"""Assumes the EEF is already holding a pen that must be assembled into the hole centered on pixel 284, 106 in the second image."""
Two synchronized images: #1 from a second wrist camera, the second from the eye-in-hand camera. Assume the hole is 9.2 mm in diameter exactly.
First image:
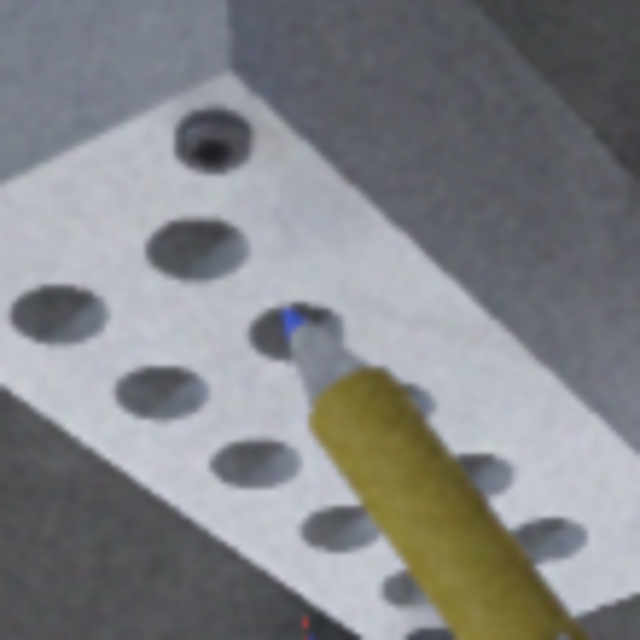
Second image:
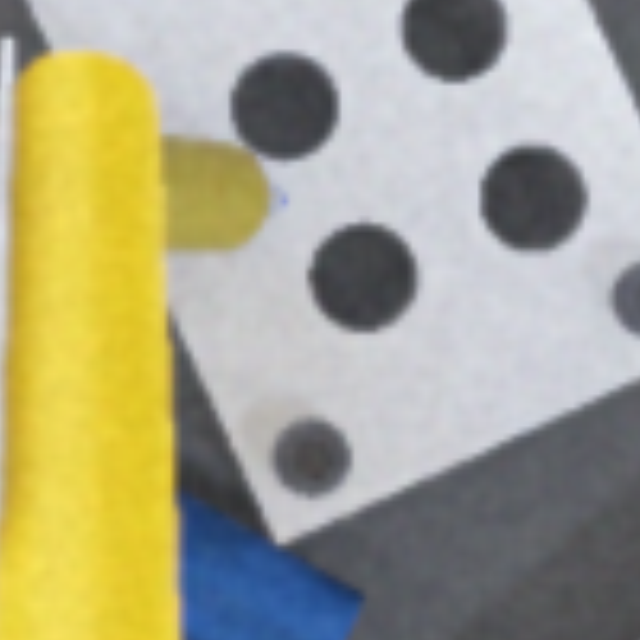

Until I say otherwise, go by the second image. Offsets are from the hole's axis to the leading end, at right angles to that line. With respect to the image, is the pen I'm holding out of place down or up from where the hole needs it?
down

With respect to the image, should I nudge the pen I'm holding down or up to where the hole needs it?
up

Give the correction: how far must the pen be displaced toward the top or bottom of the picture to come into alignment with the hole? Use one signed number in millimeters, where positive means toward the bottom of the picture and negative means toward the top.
-8 mm

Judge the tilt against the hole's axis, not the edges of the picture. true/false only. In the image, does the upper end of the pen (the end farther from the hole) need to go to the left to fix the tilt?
false
